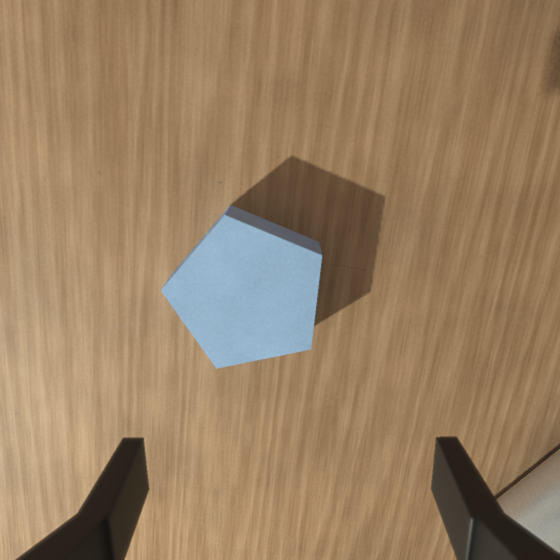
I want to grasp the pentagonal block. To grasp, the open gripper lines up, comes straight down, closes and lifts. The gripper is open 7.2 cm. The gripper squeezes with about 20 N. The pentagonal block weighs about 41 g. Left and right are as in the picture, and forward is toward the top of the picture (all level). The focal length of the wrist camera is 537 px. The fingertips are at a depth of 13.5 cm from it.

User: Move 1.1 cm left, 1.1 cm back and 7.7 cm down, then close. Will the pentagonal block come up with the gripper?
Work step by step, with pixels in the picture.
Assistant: Open fingertips: (168, 359) and (350, 358)
Their height above the table: 1.5 cm
Way in: clear.
The fingers overlap it by 0.3 cm from their tips.
Width at the pads: 4.2 cm
Once gripped, the pads press on it about 20° from head-on.
Weight: about 41 g
Center of mass: (248, 289), 2.3 cm horizontally from the middle of where it's gripped
The pads can hold that.
Answer: Yes.
